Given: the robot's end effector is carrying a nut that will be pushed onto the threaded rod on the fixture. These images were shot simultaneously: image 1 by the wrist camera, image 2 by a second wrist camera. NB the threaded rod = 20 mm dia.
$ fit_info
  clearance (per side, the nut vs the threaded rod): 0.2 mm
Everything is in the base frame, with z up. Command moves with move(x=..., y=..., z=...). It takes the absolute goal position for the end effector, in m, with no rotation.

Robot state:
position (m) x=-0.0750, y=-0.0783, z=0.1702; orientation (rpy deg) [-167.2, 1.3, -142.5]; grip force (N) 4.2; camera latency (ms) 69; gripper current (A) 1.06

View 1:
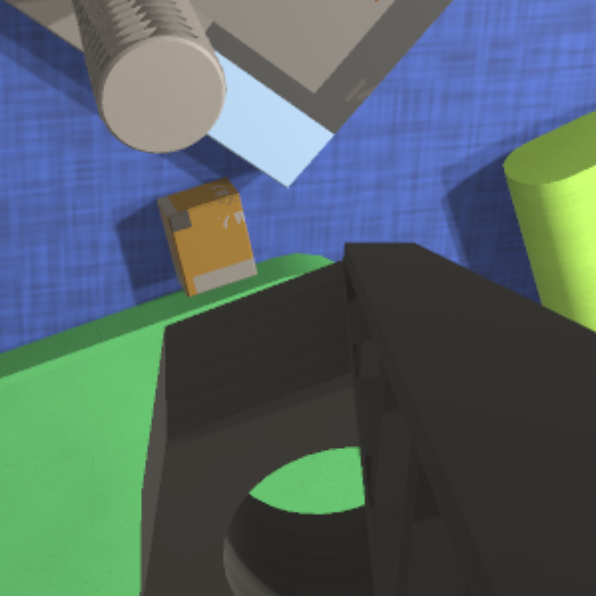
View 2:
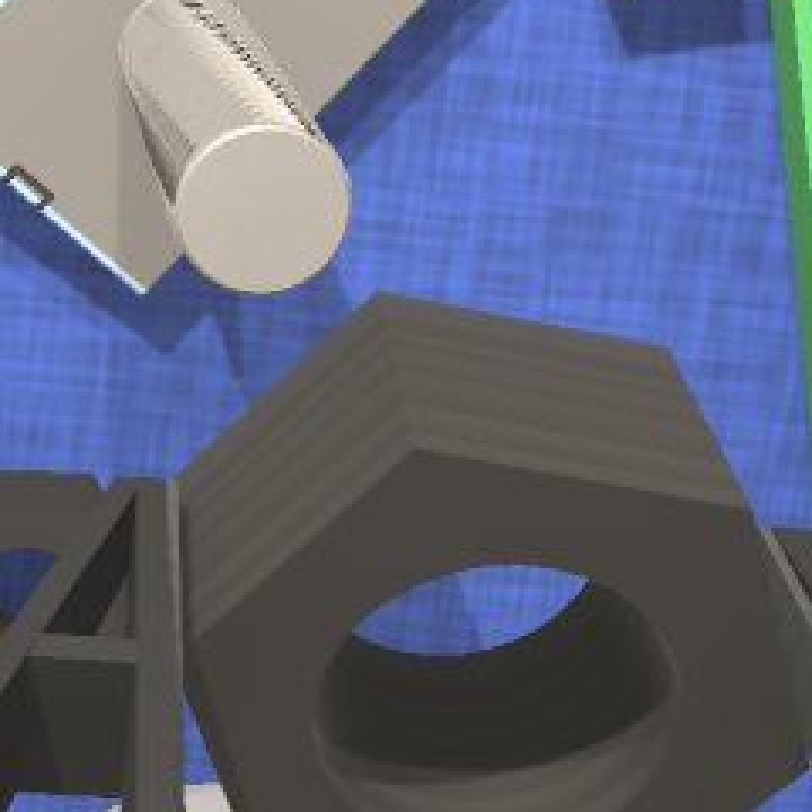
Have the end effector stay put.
move(x=-0.0750, y=-0.0783, z=0.1702)
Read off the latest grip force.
4.2 N
